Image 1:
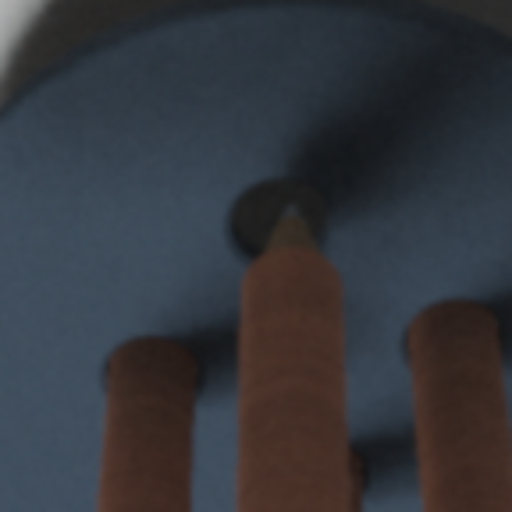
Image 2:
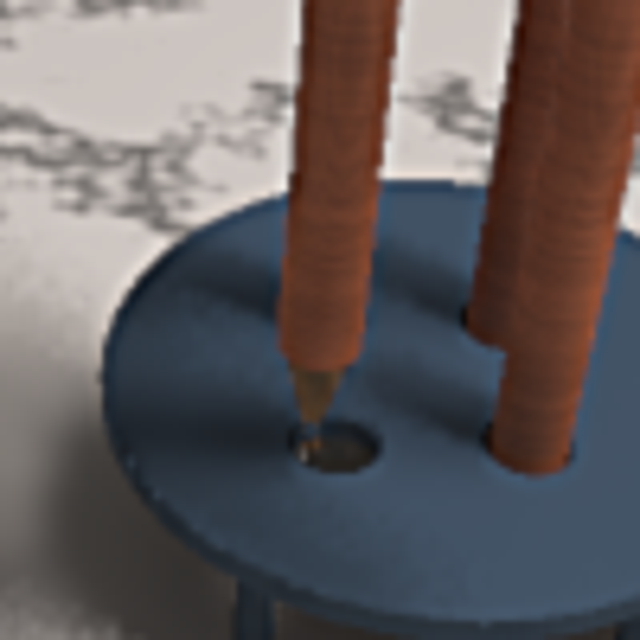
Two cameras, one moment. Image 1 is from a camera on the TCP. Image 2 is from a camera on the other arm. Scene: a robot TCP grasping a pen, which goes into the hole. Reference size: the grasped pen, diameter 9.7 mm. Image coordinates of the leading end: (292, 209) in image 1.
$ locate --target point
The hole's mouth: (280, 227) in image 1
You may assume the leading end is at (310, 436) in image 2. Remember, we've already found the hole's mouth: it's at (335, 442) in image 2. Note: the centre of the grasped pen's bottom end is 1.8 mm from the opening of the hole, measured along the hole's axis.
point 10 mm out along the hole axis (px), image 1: (281, 285)
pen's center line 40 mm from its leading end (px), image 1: (293, 468)
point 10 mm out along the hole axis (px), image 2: (342, 377)
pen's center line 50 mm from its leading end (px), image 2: (346, 60)
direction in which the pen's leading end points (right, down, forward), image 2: [-0.06, 0.68, 0.73]
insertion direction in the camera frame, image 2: [-0.06, 0.68, 0.73]
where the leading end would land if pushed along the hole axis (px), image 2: (309, 447)
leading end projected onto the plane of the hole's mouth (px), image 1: (291, 199)
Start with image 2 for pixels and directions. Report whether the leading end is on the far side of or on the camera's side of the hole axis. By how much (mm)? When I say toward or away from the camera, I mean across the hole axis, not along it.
camera's side, 1.5 mm
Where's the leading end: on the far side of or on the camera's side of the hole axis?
camera's side
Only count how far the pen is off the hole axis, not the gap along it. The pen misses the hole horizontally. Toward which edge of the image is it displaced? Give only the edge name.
left
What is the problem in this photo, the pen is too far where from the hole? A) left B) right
A
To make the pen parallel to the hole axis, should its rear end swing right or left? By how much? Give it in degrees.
0°
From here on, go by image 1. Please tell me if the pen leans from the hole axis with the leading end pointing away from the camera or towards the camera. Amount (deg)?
0°
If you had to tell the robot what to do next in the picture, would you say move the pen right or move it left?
I'd say move it left.
